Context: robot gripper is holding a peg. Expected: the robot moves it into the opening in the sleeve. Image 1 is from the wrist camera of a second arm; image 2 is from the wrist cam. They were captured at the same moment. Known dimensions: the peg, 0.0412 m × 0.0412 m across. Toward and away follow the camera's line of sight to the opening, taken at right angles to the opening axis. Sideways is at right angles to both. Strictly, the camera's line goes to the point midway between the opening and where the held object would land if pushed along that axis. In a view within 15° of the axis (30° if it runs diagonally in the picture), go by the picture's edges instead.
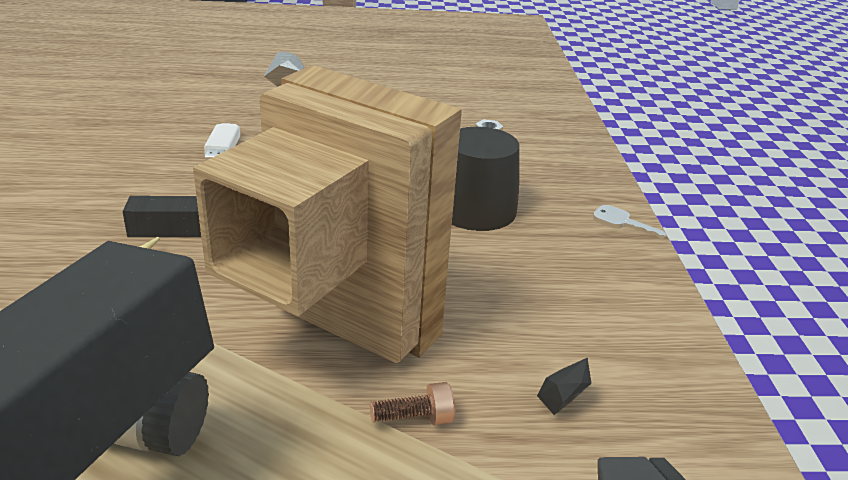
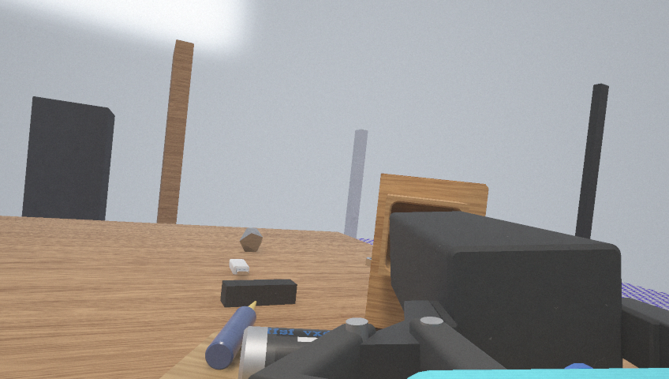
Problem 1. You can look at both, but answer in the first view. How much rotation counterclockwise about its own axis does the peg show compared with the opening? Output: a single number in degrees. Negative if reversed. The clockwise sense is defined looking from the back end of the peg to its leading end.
7
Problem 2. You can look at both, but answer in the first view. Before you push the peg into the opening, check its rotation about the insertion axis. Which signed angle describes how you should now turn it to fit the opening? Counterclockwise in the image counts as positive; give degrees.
-7°
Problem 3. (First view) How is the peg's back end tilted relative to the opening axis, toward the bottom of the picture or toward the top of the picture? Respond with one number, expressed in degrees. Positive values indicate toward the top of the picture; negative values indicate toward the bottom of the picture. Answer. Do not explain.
-5
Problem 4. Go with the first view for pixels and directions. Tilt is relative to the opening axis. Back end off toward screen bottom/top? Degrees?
Toward screen bottom, 5°
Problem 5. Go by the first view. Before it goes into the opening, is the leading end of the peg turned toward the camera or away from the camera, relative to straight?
away
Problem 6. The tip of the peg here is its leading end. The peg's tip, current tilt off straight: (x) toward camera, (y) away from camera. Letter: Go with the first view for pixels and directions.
y
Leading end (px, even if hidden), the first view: (162, 294)
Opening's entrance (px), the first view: (246, 242)
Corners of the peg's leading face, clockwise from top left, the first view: (109, 241), (193, 258), (214, 346), (134, 326)
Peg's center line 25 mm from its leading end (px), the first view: (114, 332)
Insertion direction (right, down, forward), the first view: [0.53, -0.44, 0.73]
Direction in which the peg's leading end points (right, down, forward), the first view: [0.40, -0.47, 0.78]
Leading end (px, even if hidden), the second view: (427, 249)
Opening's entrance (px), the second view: (422, 240)
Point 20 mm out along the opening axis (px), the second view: (424, 244)
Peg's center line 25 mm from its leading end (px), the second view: (438, 257)
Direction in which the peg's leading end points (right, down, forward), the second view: [0.02, -0.01, 1.00]
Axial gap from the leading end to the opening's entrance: 45.2 mm
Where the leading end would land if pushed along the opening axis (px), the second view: (423, 238)
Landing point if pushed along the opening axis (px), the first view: (246, 241)
